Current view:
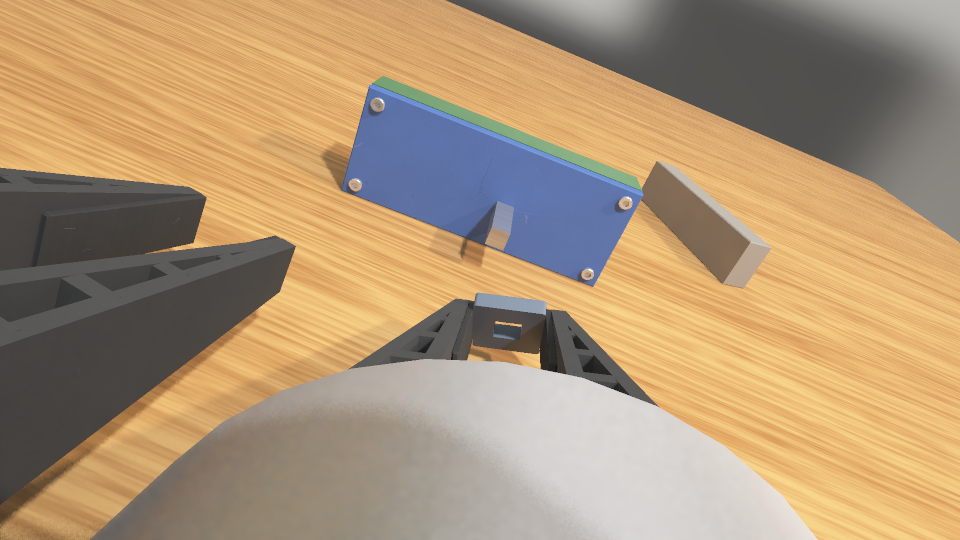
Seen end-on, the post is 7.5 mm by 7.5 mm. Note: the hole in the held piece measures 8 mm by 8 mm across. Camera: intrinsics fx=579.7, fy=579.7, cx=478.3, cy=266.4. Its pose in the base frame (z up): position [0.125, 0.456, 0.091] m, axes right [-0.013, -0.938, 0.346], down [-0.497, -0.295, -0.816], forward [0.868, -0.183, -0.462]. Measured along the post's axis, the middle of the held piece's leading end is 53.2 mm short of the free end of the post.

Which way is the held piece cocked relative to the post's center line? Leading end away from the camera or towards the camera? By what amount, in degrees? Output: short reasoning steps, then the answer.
If it were straight, the held piece would be seen about 32° from end-on
It's seen about 53° from end-on
Its tail end leans 53 - 32 = 21° away from the camera, so its leading end points towards the camera
Answer: 21 deg towards
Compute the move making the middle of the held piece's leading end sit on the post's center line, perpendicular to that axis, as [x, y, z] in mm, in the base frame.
[0.9, 7.4, -1.4]
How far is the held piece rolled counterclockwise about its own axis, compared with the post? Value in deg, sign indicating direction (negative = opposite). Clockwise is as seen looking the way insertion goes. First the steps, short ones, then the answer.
Across its leading end, its midline runs from [475, 312] to [543, 321]
Matched to the post, that would run from [476, 307] to [540, 327]
So it's rolled about 16° counterclockwise
Answer: 16
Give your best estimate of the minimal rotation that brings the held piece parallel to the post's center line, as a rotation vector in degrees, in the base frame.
[3, 21, -5]
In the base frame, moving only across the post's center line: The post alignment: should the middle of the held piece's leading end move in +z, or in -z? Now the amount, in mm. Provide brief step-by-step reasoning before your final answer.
Move right ≈ -7.6 mm, along [-0.12, -0.96, 0.24]
Move away from the camera ≈ -0.5 mm, along [-0.03, -0.24, -0.97]
z: -7.6 × 0.24 + -0.5 × -0.97 = -1.3 mm
Answer: 1.3 mm -z
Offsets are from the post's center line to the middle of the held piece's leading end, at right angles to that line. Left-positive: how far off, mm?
-7.6 mm
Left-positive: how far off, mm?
-7.6 mm
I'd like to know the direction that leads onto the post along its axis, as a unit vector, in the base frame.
[0.99, -0.12, 0.00]
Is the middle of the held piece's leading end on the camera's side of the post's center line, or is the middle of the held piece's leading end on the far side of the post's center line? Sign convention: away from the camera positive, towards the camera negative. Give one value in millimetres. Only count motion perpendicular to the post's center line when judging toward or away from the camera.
0.5
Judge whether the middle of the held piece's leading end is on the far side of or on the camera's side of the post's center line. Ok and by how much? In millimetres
0.5 mm to the far side
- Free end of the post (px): [497, 238]
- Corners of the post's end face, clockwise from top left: [491, 226], [510, 234], [503, 250], [484, 243]
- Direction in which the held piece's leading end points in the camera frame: [0.14, -0.74, 0.65]
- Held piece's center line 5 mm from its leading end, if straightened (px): [508, 326]
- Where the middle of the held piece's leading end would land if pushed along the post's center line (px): [517, 242]
